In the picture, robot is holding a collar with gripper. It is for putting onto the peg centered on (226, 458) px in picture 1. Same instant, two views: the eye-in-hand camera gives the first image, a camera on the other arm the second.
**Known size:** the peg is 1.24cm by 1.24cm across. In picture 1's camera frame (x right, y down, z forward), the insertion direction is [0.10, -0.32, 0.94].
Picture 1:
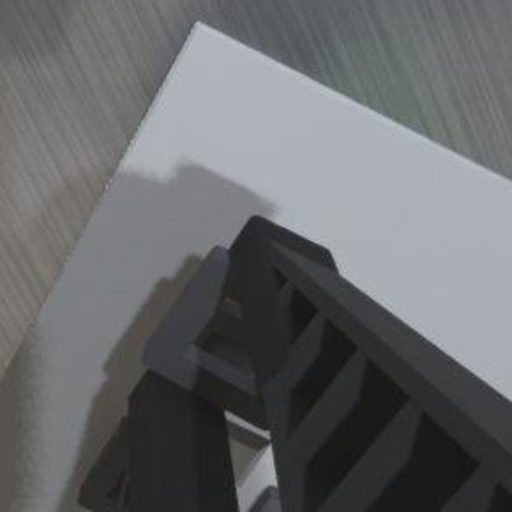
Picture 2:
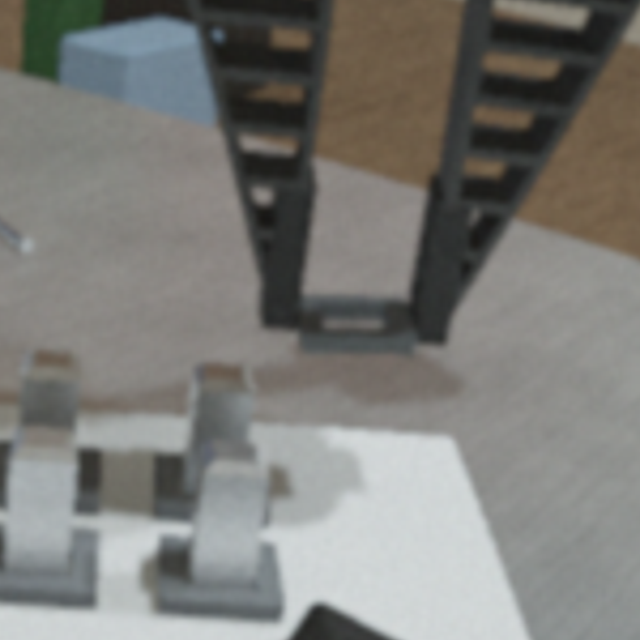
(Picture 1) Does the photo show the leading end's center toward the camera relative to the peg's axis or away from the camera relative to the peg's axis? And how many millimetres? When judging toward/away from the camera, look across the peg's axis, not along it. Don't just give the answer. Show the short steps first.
Picture 1: leading end at (243, 331), peg at (226, 458)
Picture 2: leading end at (353, 333), peg at (224, 371)
Let g be the gap along the axis, d the offset away from picture 1's camera, and s the offset to the right in picture 1
s ≈ 3.3 mm
In picture 1 it looks -19.5 mm out along the axis: 0.65 g + 0.76 d - 0.01 s = -19.5
In picture 2 it looks 11.9 mm out along the axis: 0.91 g - 0.24 d - 0.33 s = 11.9
Solving: g = 6.1 mm, d = -30.9 mm
Final answer: Toward, 30.9 mm

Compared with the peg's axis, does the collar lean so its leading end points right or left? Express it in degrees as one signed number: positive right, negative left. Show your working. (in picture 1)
Leading end at (243, 331)
10 mm back along its center line: (240, 371)
If it were straight, that would be at (244, 368)
The difference has a component of 4.3 px left
At about 6.47 px/mm, that's 4.3 / 6.47 = 0.7 mm
Its rear end leans asin(0.7 / 10) = 4° that way, so its leading end points right
Final answer: 4

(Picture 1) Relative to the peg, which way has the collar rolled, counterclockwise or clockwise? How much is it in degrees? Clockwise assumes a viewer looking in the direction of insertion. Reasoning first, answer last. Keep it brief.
Across its leading end, its midline runs from (178, 295) to (307, 367)
Matched to the peg, that would run from (176, 297) to (309, 365)
So it's rolled about 2° clockwise
Final answer: Clockwise, 2 deg

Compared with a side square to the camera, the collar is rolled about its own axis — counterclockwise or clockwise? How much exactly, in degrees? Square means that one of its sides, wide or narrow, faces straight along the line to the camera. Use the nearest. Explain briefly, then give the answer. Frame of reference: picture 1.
Across its leading end, its midline runs from (178, 295) to (307, 367)
Square to the camera, that would run from (168, 323) to (319, 340)
So it's rolled about 28° clockwise
Final answer: Clockwise, 28 deg
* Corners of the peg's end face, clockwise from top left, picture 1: (217, 432), (258, 451), (236, 483), (195, 464)
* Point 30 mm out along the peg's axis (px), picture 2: (240, 239)
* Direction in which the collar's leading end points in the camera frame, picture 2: [0.04, 0.88, 0.46]
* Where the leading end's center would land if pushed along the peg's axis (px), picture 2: (349, 358)
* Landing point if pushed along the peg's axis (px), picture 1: (242, 311)

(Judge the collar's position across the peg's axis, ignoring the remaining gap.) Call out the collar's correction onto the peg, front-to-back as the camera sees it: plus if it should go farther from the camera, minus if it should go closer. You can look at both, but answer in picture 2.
-16.6 mm
